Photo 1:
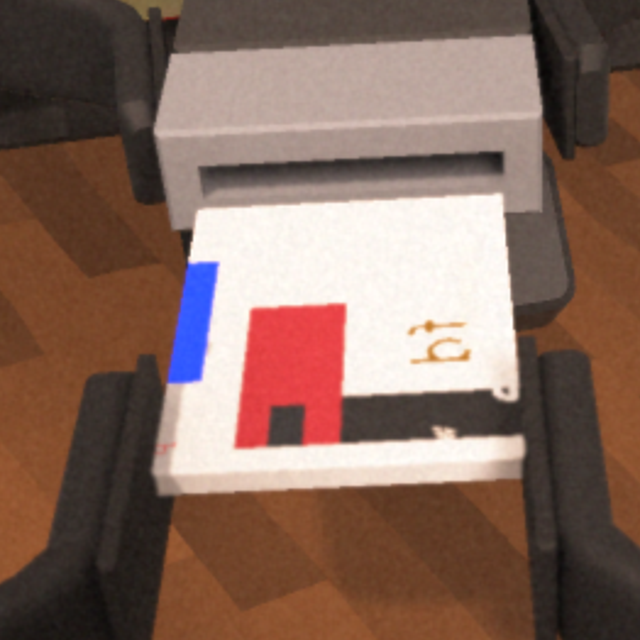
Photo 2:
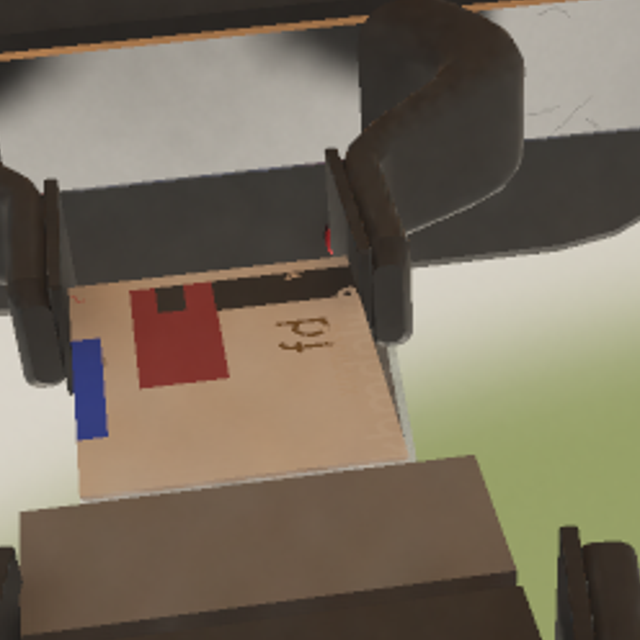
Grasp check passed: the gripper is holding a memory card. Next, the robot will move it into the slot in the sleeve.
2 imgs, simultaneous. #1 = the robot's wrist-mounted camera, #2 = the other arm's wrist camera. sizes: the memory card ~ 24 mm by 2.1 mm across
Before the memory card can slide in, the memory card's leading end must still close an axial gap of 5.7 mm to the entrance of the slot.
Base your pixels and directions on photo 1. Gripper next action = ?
It's lined up and straight, so push it straight in.
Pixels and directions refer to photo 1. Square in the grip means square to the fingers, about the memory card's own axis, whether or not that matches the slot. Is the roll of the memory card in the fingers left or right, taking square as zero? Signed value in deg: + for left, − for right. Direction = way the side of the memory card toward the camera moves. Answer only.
0
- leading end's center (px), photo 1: (350, 212)
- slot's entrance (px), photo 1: (352, 175)
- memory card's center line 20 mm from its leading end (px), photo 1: (344, 364)
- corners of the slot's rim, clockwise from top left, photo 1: (197, 166), (504, 150), (504, 184), (203, 199)
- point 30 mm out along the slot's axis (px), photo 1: (342, 402)
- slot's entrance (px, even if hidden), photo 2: (255, 535)
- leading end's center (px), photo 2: (247, 489)
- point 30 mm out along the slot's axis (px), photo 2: (217, 325)
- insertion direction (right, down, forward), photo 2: [0.15, 0.68, -0.72]
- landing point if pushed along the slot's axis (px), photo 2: (255, 535)
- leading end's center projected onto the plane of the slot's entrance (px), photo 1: (352, 175)
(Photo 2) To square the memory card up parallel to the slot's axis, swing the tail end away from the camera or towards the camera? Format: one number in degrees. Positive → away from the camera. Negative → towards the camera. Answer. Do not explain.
0
